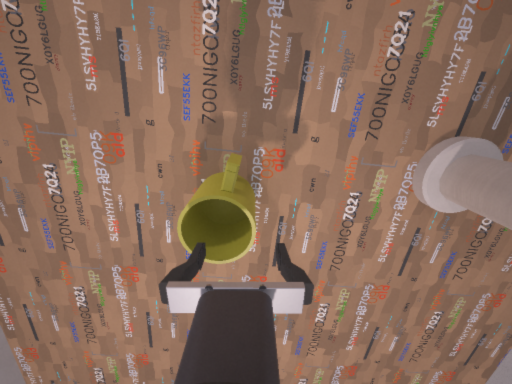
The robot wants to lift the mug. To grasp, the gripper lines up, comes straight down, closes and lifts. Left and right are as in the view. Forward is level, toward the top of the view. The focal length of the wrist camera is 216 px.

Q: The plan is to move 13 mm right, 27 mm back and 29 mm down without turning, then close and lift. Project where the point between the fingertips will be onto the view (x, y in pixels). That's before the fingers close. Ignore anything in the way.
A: [255, 254]

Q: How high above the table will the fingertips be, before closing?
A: 62 mm

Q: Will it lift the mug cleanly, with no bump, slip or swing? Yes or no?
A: No
